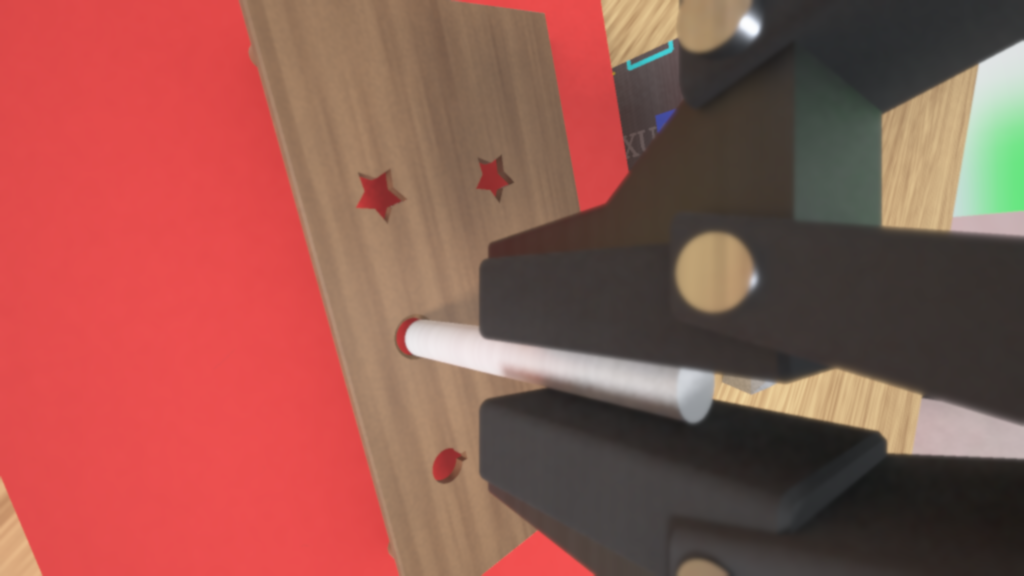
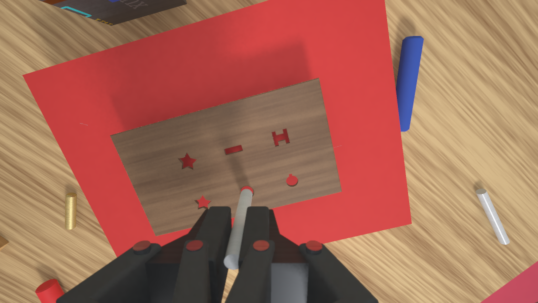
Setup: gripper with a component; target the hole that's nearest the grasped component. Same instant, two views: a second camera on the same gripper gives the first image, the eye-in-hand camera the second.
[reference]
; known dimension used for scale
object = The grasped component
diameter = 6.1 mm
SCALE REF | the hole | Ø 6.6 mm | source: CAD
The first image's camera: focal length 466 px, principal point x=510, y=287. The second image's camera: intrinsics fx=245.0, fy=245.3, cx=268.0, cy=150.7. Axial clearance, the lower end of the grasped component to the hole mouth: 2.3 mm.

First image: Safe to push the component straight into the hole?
Yes. It's lined up and straight, so guide it straight in.
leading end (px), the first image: x=422, y=337
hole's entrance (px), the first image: x=415, y=336
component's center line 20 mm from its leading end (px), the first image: x=492, y=350
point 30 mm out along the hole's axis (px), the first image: x=529, y=356
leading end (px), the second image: x=246, y=194
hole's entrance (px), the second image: x=246, y=192
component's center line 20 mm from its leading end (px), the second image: x=242, y=214
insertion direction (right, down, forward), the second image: [0.00, -0.28, 0.96]
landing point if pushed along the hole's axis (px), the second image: x=246, y=192
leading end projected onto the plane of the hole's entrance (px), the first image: x=415, y=336
